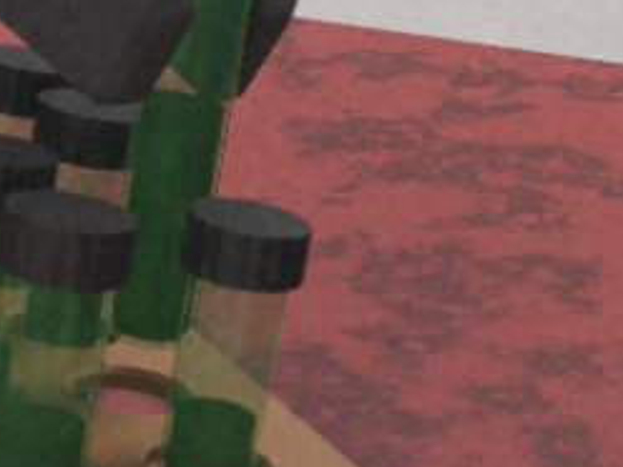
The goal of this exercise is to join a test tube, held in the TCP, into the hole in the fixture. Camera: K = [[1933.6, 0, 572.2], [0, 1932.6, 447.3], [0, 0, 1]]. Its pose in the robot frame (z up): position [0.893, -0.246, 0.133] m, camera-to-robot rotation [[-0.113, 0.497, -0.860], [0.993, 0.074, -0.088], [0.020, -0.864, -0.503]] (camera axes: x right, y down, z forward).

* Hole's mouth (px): (129, 389)
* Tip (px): (147, 335)
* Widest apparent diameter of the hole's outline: 116 px
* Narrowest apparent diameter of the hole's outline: 42 px
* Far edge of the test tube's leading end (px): (149, 322)
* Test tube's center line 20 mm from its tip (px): (172, 180)
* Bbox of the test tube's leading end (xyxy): [106, 320, 188, 350]
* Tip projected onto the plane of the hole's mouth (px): (139, 388)
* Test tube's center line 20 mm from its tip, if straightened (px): (173, 180)
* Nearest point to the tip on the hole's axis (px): (138, 335)
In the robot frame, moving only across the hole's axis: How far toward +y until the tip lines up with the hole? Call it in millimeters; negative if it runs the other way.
-0.8
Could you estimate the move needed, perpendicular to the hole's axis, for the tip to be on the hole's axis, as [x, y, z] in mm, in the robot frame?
[1.0, -0.8, 0.3]
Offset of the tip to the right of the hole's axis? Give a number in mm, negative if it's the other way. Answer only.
+1.1
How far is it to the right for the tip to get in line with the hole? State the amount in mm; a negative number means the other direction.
-1.1
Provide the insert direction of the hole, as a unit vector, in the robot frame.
[0.17, -0.19, -0.97]
